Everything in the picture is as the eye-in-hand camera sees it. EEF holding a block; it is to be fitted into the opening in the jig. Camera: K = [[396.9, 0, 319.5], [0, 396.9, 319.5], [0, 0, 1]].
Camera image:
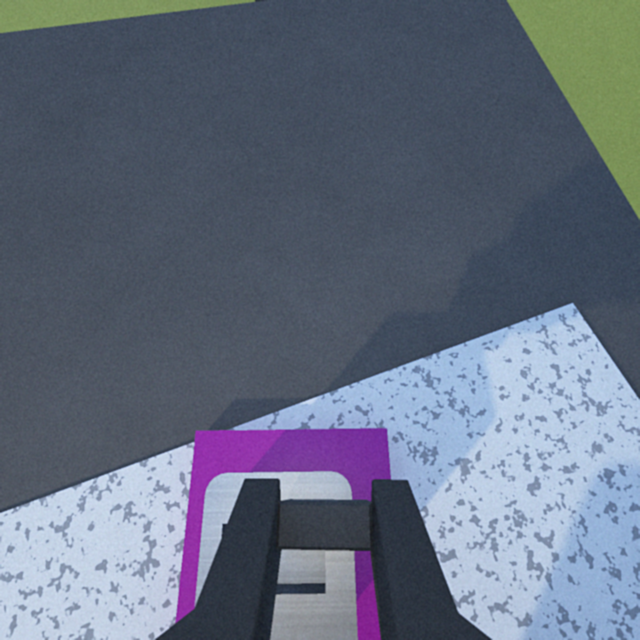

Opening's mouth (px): (272, 557)
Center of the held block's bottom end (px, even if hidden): (328, 518)
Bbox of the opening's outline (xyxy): [216, 522, 325, 595]
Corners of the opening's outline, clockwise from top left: (222, 523), (324, 522), (325, 593), (216, 595)
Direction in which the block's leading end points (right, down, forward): [0.06, 0.39, 0.92]
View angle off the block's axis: 4°
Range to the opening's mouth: 11.5 cm
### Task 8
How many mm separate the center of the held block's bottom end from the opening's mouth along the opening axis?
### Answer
Hard to tell when looking along the axis: about 0 to 10 mm. A look from the side would help.
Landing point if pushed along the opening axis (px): (328, 518)
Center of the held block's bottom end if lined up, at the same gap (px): (272, 558)
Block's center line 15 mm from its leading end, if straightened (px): (328, 523)
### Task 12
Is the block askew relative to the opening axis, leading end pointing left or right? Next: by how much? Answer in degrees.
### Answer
3° right
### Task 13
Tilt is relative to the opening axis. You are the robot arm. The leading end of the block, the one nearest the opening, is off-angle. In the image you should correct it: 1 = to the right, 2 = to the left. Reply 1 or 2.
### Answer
2
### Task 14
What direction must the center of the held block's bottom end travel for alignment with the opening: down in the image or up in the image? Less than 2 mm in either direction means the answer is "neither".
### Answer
Down
